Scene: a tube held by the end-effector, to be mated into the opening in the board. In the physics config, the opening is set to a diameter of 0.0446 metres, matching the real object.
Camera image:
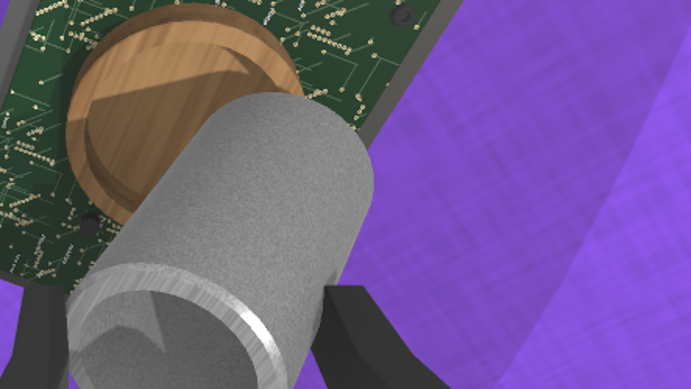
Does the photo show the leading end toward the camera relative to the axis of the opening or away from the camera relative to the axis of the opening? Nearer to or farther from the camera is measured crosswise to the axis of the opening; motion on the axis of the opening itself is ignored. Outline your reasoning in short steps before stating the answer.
Leading end at (277, 178), opening at (184, 139)
Gap along the axis ≈ 10.5 mm
Pushed straight in, it lands at (272, 155)
Its miss has a component of 28.9 px away from the camera
Scale that way ≈ 4.07 px/mm
Offset = 28.9 / 4.07 = 7.1 mm
So: Away
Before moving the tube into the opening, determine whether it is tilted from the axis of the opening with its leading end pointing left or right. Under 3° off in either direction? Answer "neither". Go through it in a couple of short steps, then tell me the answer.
Leading end at (277, 178)
50 mm back along its center line: (199, 311)
If it were straight, that would be at (306, 321)
The difference has a component of 105.0 px left
At about 6.04 px/mm, that's 105.0 / 6.04 = 17.4 mm
Its back end leans asin(17.4 / 50) = 20° that way, so its leading end points right
So: Right
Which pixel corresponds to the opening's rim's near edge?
(171, 43)
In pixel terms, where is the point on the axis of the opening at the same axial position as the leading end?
(185, 161)
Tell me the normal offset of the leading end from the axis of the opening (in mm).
19.7 mm
